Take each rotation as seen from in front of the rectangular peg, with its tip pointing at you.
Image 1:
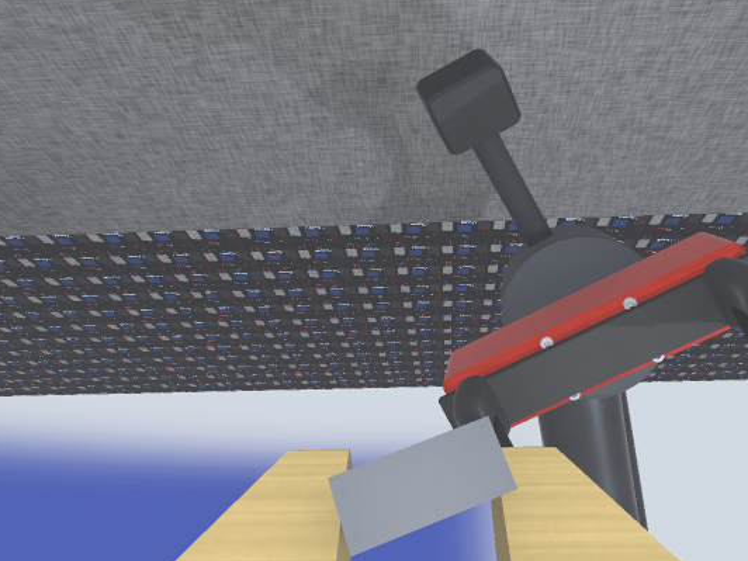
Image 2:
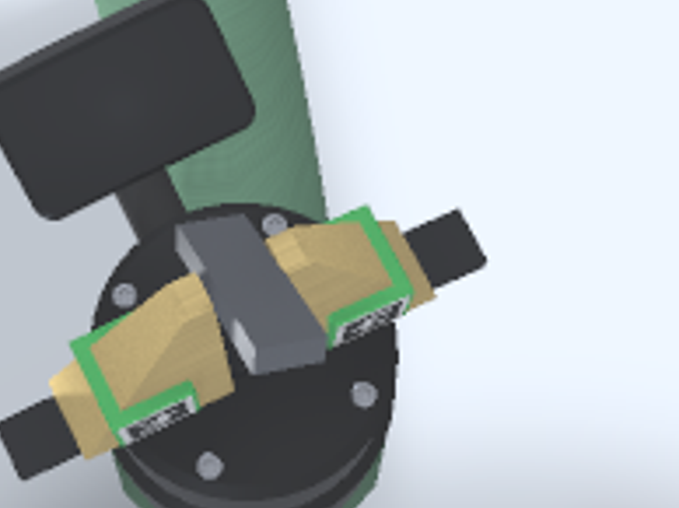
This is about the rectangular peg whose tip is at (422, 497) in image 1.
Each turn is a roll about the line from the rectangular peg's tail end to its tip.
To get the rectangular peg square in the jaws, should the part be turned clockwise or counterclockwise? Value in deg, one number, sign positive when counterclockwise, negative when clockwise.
+20

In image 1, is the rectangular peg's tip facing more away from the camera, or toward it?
away
